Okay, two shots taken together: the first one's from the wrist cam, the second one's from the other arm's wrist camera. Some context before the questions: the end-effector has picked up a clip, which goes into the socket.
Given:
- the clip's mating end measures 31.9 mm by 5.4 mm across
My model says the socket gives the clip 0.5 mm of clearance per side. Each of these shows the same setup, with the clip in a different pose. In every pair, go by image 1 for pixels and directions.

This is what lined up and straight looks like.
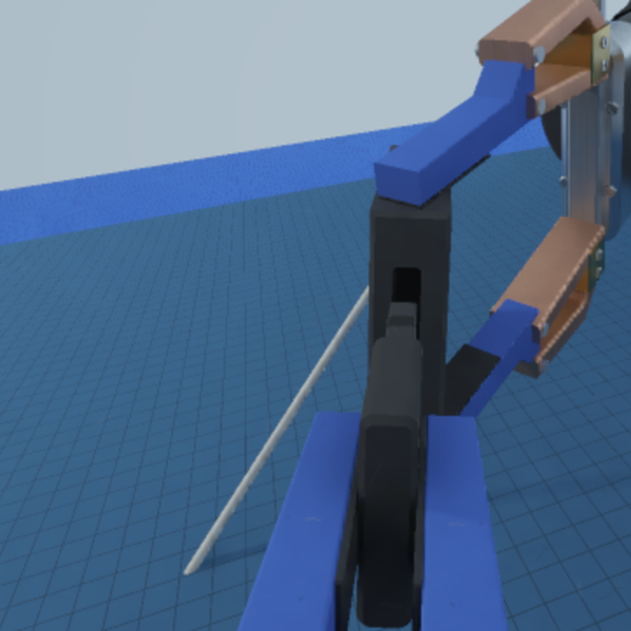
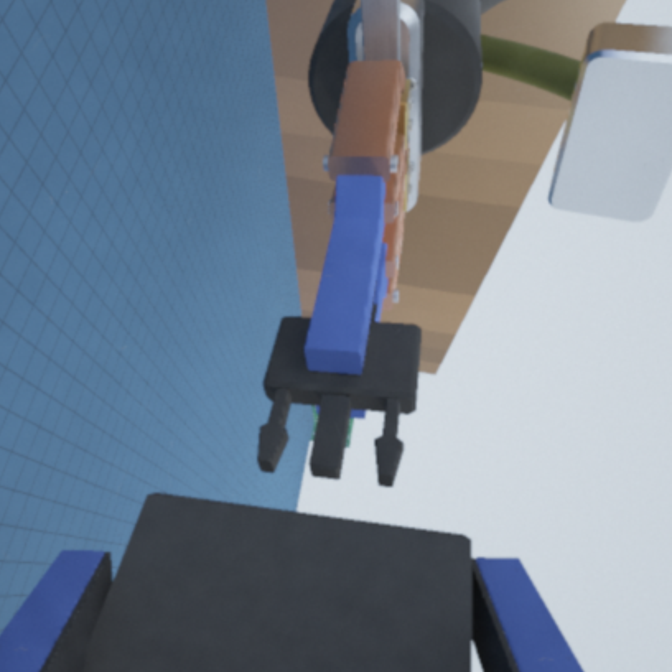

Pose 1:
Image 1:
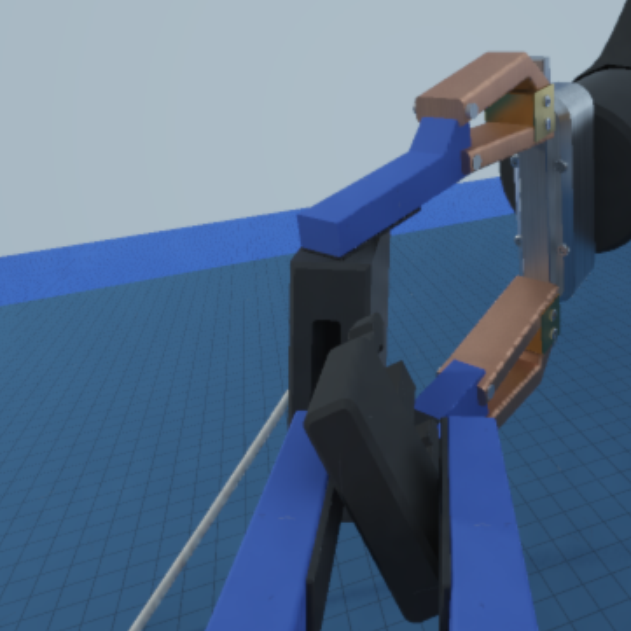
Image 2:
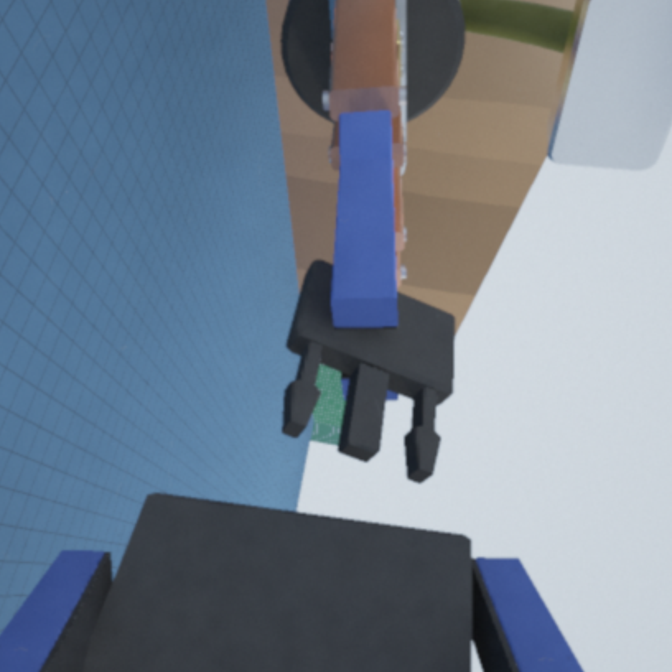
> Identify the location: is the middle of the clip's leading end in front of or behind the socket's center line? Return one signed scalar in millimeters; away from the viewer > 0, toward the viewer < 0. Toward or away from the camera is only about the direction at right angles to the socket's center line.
-11.5

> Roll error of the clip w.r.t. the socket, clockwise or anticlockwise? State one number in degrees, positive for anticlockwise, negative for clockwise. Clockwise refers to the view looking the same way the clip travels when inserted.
28

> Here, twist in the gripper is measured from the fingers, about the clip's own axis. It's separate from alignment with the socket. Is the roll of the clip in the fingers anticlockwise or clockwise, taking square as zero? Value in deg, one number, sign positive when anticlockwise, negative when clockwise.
28
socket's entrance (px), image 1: (325, 391)

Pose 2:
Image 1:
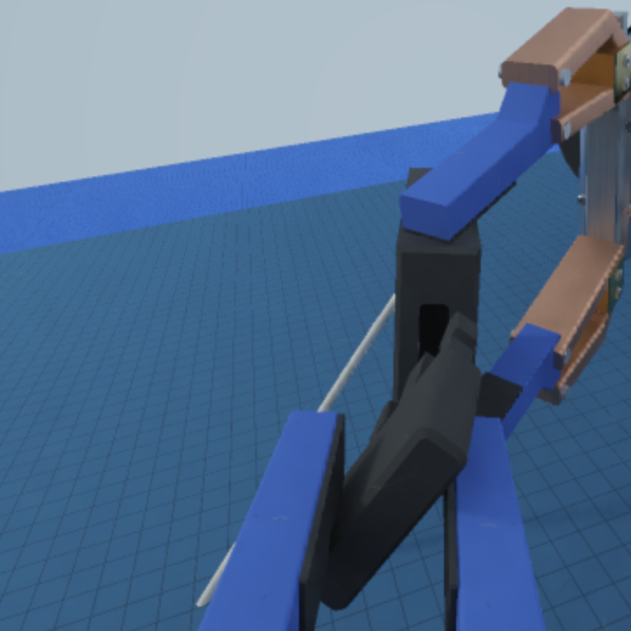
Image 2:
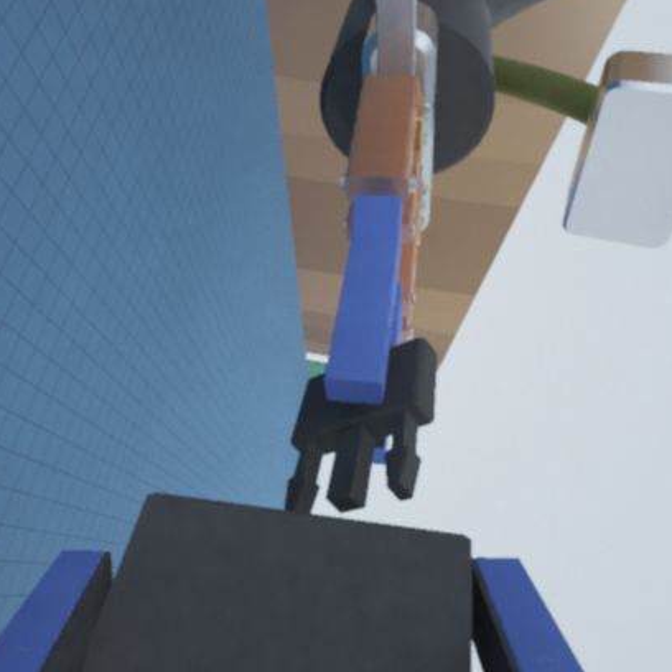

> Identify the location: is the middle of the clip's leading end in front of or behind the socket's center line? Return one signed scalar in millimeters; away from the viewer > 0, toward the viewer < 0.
-5.2

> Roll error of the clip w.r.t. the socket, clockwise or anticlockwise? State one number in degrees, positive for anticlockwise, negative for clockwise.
-31

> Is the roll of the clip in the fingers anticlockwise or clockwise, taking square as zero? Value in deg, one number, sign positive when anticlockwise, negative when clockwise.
-31
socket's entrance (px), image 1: (431, 373)

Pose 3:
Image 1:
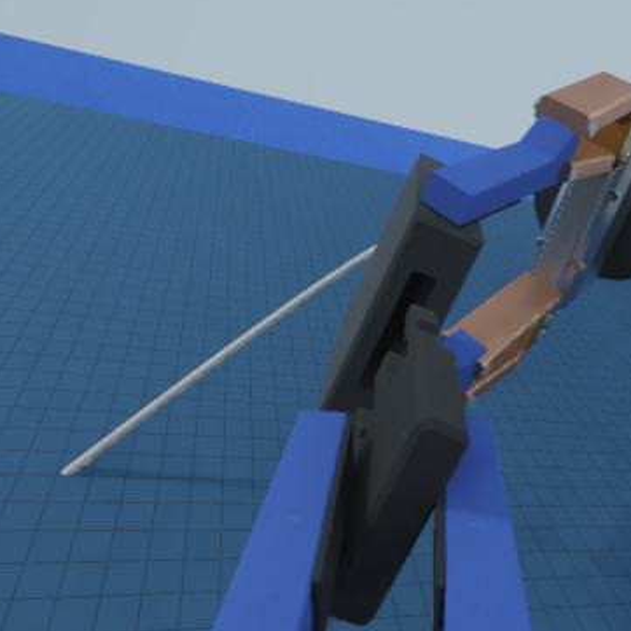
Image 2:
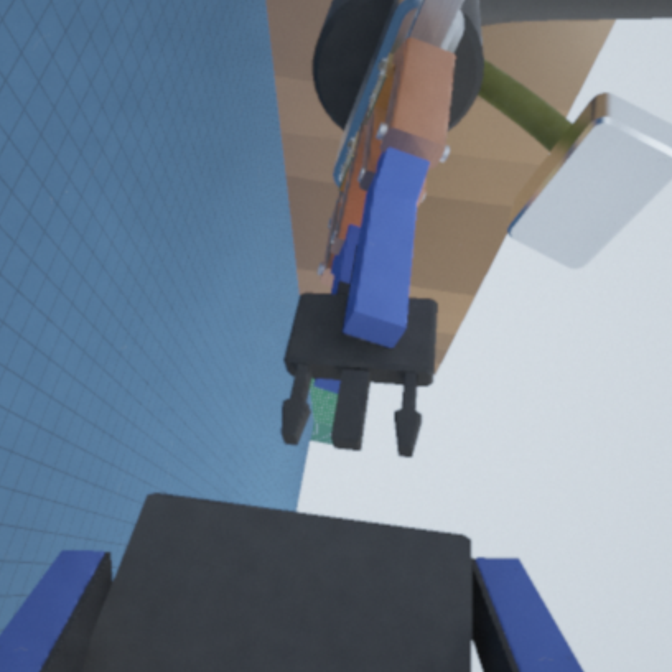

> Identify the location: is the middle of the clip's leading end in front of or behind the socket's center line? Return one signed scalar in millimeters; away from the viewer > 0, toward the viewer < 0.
-3.6

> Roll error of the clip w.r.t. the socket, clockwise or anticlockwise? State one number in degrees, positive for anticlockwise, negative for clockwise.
-1

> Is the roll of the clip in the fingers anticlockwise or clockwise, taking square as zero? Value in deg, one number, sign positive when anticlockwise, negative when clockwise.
-24
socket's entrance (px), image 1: (396, 333)

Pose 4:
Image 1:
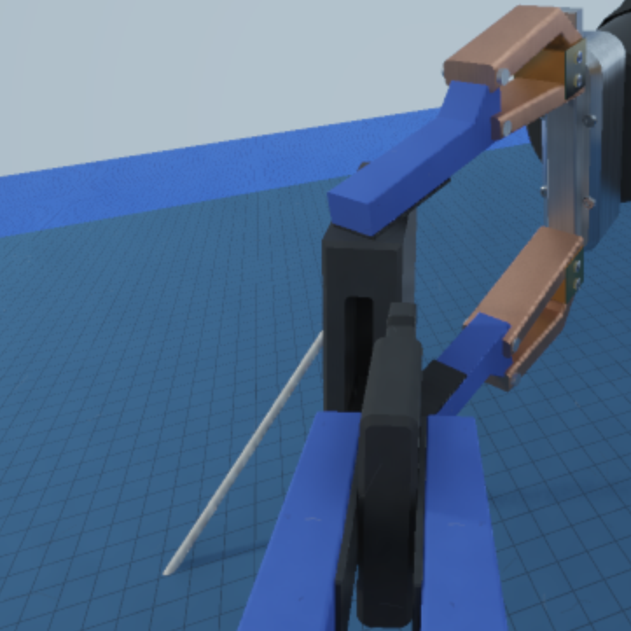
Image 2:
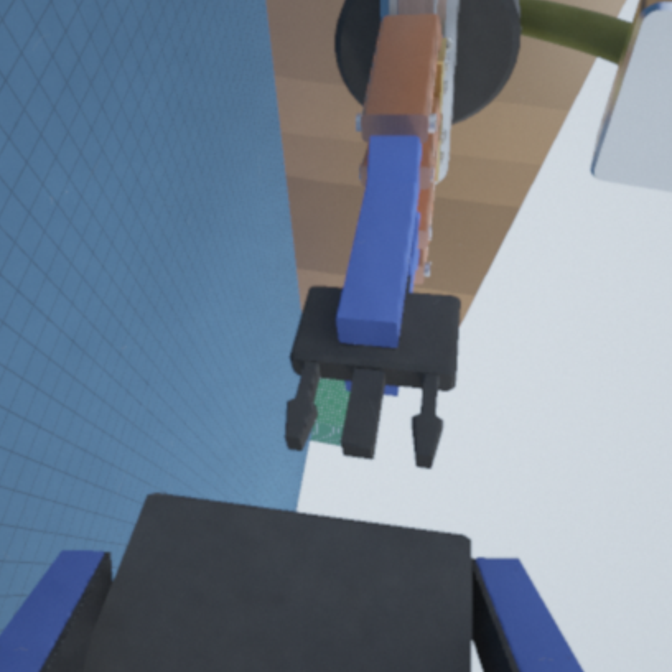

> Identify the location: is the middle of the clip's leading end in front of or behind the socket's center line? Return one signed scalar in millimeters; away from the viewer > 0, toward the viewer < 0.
-9.2

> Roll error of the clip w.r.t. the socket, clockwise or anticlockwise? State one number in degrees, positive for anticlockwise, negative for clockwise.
0

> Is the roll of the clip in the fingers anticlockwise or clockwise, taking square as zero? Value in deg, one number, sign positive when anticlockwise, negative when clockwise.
0
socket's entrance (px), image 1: (358, 362)

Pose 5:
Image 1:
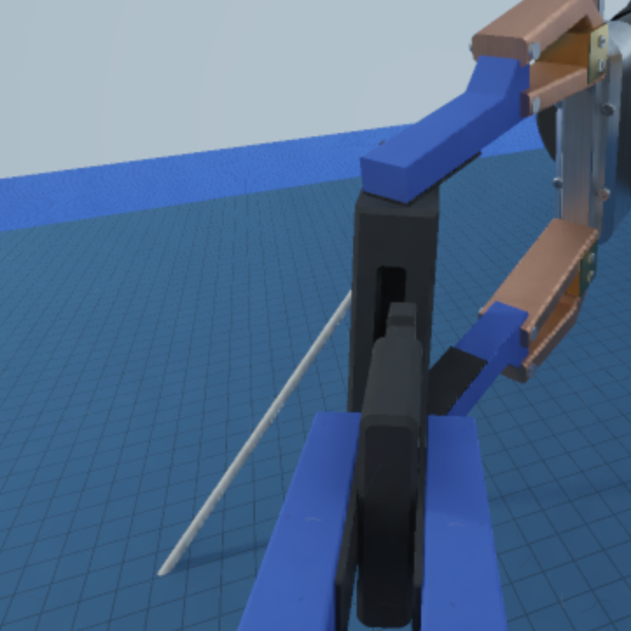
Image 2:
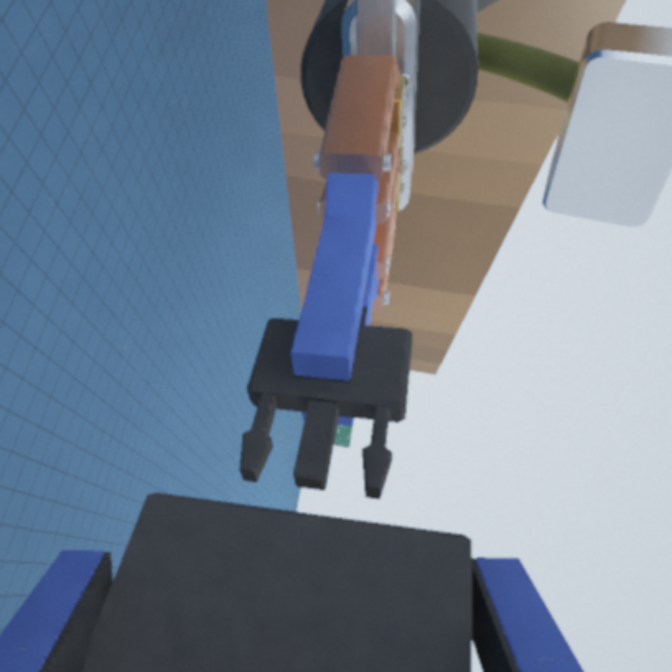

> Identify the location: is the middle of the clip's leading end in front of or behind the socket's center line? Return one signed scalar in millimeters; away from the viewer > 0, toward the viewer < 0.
1.8

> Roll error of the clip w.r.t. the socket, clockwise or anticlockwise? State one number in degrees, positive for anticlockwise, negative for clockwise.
1

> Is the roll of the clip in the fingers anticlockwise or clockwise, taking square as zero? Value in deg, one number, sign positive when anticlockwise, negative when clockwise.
0
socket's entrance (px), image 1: (388, 336)
